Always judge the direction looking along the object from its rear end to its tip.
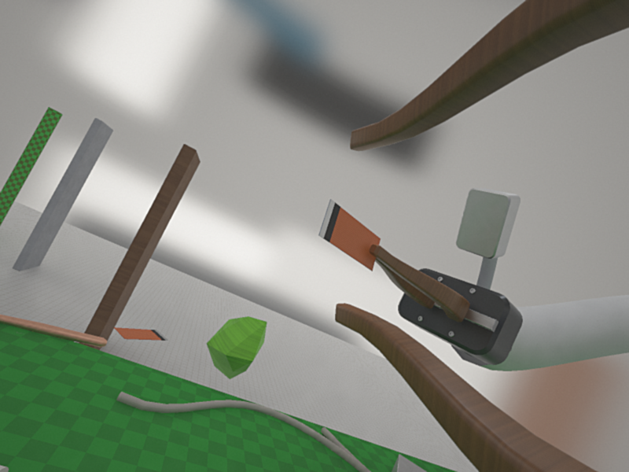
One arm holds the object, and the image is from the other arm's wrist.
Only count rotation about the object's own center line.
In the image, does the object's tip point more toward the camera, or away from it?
Toward

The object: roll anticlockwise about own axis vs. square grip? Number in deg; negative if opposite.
-17
